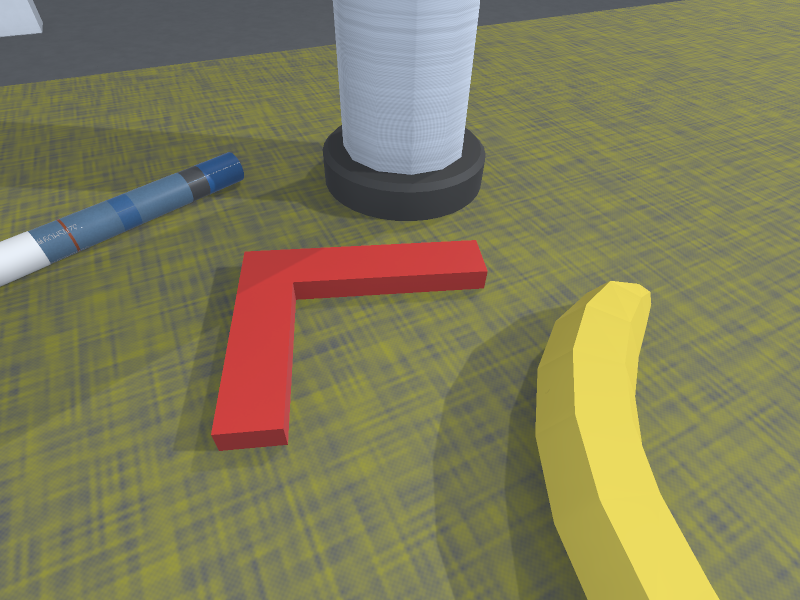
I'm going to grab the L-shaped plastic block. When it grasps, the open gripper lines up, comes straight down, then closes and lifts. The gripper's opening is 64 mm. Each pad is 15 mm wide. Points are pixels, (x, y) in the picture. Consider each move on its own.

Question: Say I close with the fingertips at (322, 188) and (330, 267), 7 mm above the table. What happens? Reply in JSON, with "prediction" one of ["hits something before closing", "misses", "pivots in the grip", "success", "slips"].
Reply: {"prediction": "hits something before closing"}

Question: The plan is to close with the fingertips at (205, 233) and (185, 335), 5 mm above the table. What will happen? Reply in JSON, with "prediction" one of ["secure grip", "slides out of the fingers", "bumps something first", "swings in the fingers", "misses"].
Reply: {"prediction": "misses"}

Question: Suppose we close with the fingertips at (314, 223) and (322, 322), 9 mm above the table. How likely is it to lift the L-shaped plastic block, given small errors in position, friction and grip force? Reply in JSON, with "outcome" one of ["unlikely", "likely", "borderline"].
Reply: {"outcome": "borderline"}
